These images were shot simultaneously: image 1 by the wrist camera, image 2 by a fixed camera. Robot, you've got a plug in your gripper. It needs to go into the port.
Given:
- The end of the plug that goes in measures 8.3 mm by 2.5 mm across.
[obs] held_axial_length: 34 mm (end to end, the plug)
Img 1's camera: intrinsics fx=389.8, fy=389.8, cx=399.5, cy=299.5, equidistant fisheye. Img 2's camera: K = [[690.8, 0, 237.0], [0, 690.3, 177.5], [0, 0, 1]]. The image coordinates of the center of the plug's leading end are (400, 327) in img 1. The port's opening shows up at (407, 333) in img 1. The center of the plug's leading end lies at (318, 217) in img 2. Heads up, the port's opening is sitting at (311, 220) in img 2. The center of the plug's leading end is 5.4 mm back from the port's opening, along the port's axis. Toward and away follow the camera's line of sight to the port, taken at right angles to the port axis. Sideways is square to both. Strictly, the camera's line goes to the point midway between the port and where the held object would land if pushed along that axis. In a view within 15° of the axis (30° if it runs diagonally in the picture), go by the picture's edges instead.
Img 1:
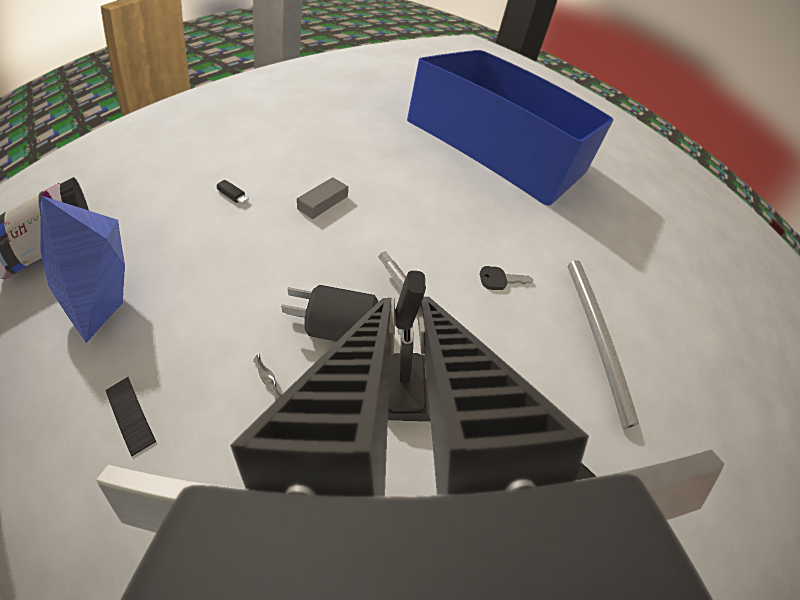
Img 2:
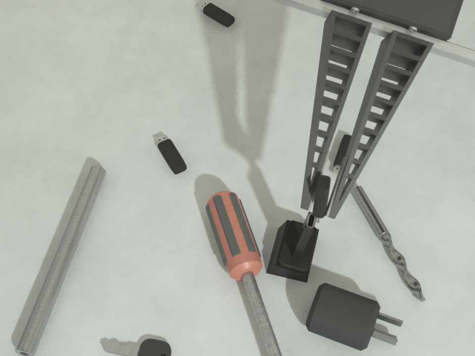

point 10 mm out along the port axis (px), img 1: (408, 321)
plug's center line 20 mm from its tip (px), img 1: (409, 302)
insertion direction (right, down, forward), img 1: [-0.02, 0.60, 0.80]
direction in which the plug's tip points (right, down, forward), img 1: [-0.17, 0.55, 0.82]
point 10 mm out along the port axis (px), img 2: (314, 212)
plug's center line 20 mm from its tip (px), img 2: (321, 197)
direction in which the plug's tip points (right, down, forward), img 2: [0.01, 0.61, 0.79]
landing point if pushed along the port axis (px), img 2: (316, 222)
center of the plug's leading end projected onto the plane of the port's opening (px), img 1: (400, 333)
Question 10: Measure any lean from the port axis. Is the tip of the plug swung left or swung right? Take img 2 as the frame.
It's swung right.
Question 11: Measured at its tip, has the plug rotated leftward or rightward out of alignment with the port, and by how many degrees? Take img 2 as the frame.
Rightward, 9°
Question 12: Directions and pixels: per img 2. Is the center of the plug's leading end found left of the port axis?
no
